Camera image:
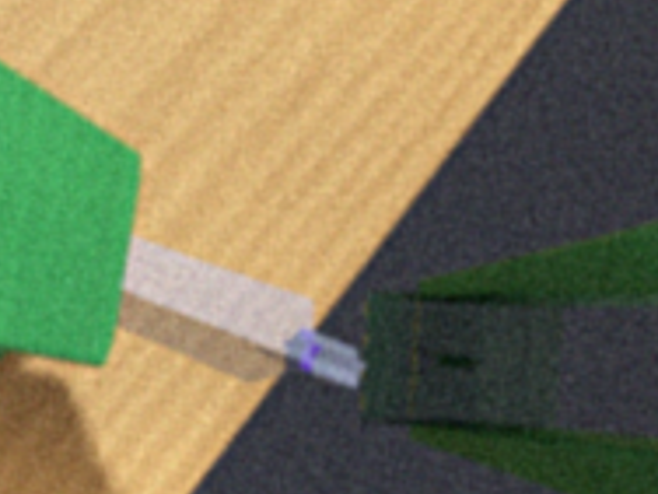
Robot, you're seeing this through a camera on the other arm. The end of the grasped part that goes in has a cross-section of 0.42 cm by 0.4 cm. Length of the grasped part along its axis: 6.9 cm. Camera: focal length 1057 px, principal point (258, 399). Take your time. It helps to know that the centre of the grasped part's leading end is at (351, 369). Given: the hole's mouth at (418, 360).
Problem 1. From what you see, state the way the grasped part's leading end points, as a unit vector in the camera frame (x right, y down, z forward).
[0.72, 0.24, 0.65]

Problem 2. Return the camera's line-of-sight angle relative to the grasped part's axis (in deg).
45

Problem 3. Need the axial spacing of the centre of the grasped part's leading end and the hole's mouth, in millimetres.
21.4

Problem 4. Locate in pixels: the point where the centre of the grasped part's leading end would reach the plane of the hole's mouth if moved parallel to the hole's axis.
(452, 373)

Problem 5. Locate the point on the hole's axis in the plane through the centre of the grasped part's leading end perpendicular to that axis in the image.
(314, 354)

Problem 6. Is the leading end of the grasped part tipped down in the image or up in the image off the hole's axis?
down

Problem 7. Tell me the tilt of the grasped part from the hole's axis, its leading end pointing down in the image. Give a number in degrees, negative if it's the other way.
13

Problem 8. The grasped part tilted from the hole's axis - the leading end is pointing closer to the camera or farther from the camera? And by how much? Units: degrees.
9° closer

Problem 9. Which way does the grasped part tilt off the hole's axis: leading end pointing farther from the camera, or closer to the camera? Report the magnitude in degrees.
9° closer

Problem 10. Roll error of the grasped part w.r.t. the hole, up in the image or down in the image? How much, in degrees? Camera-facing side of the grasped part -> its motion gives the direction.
Can't tell exactly from this view: somewhere between 30° up and 2° up. I'd look again from closer, or from another side.

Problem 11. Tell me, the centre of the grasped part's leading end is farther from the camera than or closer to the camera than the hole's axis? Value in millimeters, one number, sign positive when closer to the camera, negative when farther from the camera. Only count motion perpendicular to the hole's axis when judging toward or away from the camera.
4.9

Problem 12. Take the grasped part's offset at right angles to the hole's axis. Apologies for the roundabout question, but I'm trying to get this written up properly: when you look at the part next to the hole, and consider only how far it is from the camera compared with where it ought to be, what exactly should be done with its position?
Move it farther from the camera

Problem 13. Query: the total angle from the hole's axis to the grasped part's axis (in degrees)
16
